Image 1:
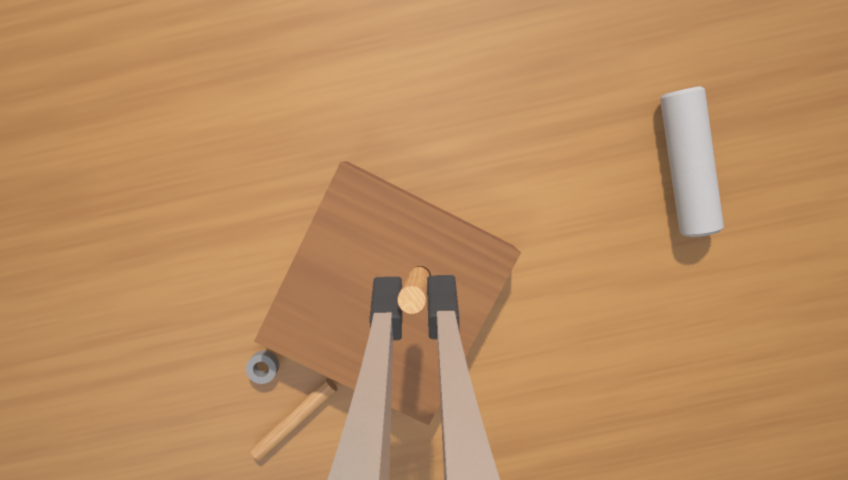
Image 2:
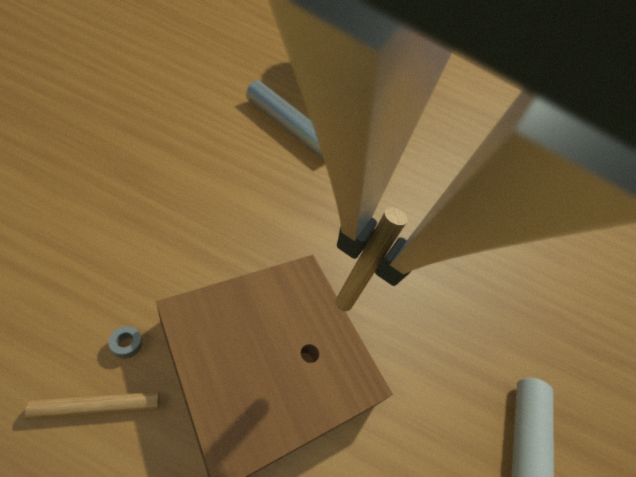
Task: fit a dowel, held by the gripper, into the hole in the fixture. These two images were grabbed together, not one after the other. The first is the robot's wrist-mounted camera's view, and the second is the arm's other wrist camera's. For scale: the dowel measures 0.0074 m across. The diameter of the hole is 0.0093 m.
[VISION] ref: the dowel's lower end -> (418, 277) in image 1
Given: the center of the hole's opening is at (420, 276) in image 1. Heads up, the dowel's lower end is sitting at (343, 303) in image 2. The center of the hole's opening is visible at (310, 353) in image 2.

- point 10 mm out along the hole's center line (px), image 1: (420, 281)
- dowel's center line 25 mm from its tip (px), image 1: (415, 287)
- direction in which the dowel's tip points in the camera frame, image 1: [0.03, -0.06, 1.00]
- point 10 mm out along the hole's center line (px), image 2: (315, 345)
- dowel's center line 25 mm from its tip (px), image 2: (366, 266)
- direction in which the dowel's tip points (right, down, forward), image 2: [-0.25, 0.63, 0.73]
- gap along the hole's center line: 41.1 mm
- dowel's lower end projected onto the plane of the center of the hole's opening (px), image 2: (318, 341)
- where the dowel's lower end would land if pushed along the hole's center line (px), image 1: (419, 258)

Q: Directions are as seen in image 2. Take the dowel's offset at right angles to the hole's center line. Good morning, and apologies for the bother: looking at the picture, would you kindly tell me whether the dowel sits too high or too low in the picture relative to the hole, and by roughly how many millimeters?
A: Too high, by 6.5 mm

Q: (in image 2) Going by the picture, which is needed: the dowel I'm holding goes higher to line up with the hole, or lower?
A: lower

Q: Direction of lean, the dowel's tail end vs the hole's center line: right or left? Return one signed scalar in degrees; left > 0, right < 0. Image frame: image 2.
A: -1

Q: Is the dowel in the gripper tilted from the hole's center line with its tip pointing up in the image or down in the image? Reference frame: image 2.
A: down

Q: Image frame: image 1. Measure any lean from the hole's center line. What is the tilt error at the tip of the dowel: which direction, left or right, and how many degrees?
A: Right, 2°

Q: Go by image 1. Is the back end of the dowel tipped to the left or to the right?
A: left
